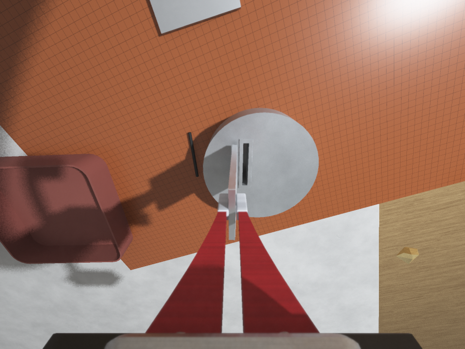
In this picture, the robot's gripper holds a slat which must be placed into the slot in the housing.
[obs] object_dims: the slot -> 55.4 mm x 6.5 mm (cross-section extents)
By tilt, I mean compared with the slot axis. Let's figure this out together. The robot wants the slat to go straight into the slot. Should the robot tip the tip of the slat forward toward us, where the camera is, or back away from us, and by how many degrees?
Back away from us, 4 degrees.

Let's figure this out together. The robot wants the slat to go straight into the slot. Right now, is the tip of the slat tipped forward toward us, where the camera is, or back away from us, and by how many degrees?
Forward toward us, 4 degrees.

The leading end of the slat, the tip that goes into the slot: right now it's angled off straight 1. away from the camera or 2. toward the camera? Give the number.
2

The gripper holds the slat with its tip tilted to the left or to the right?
The tip is tilted to the right.

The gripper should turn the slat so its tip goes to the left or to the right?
So the tip goes to the left.

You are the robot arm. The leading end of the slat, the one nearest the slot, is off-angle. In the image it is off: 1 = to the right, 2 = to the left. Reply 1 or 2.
1

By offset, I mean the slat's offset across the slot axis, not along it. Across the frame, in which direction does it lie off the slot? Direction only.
left
